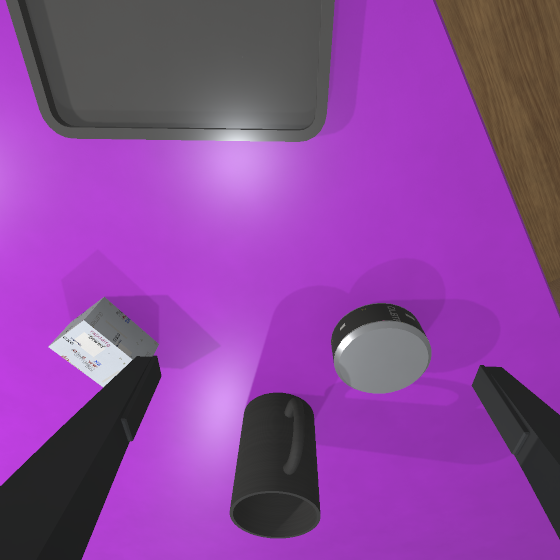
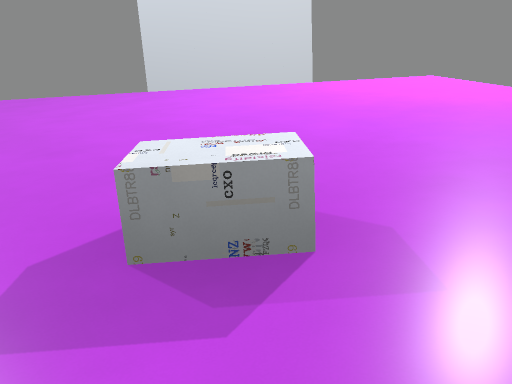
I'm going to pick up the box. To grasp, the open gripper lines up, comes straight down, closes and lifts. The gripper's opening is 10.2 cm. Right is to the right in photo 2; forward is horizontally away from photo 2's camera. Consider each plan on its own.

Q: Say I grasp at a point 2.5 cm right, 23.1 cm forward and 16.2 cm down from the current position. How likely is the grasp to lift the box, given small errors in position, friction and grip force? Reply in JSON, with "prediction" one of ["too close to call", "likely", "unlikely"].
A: {"prediction": "unlikely"}

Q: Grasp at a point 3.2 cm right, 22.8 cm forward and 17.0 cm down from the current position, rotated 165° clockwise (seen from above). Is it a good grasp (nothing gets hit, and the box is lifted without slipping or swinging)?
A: No.

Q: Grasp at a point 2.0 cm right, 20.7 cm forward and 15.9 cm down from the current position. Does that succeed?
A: No

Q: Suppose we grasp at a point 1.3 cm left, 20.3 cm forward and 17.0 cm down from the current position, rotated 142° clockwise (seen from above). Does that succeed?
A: Yes.

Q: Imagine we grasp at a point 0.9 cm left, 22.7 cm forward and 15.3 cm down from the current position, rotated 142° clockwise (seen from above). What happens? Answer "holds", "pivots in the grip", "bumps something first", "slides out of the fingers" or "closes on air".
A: holds

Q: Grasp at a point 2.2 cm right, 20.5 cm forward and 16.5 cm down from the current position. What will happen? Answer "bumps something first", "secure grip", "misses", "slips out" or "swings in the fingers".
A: slips out

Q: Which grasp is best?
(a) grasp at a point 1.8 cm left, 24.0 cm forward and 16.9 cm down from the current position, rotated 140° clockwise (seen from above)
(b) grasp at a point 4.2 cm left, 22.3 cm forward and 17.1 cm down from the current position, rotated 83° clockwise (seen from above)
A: (a)

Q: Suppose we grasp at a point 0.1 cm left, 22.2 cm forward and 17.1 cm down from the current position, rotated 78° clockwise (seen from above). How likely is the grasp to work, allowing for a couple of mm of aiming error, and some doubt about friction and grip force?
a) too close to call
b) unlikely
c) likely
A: a
